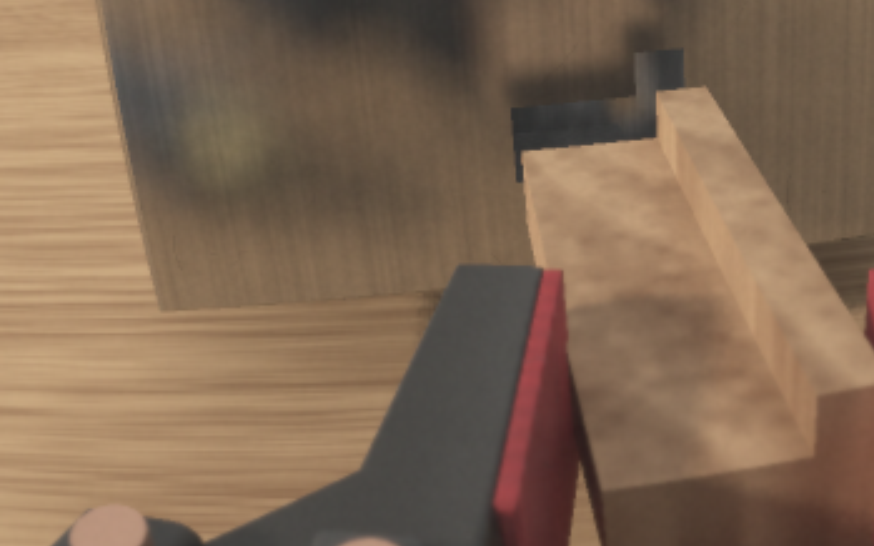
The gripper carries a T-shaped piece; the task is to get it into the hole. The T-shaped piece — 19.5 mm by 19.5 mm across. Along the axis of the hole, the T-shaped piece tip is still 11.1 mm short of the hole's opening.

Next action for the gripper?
It's lined up and straight, so push it straight in.
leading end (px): (616, 180)
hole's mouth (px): (600, 137)
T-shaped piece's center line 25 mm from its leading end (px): (665, 307)
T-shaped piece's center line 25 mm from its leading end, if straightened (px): (666, 306)
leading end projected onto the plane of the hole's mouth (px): (600, 137)
